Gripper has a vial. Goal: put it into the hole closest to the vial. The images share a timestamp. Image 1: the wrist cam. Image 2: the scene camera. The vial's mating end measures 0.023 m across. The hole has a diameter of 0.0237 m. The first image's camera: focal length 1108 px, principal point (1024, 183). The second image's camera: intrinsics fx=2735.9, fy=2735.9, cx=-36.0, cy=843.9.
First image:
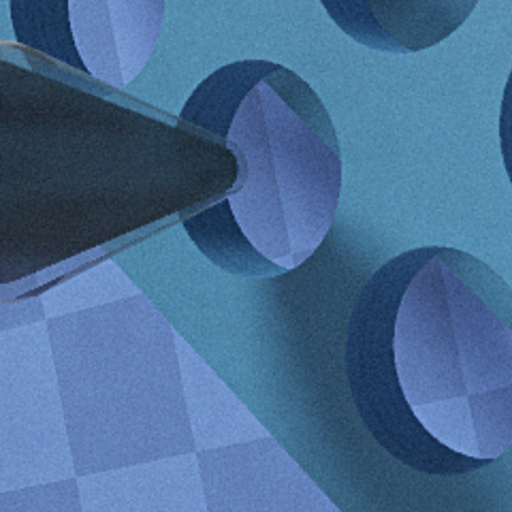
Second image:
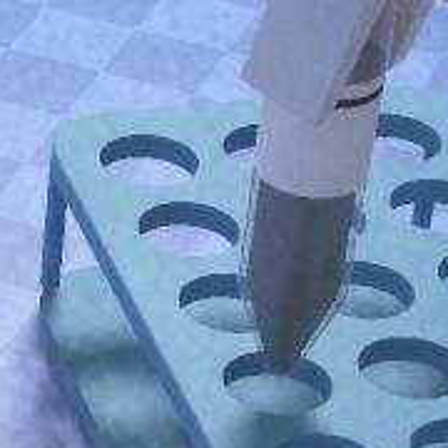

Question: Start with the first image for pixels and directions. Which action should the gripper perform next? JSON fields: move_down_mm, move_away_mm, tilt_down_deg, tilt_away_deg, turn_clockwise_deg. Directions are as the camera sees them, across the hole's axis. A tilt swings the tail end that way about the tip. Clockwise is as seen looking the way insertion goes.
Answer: {"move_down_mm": 0.1, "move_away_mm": -0.1, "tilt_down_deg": 0, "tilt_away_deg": 0, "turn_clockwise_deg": 0}
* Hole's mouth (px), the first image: (253, 169)
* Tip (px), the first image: (226, 168)
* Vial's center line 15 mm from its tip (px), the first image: (71, 170)
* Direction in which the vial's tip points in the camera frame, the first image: [0.26, -0.03, 0.96]
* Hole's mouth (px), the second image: (277, 382)
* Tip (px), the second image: (279, 370)
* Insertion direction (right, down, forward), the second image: [-0.05, 0.72, 0.70]
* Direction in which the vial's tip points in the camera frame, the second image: [-0.05, 0.72, 0.70]
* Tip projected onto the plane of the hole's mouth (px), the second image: (277, 381)
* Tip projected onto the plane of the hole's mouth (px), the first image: (252, 168)
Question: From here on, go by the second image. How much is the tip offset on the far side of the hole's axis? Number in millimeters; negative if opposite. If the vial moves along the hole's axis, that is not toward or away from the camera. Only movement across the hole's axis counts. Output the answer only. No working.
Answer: 0.1
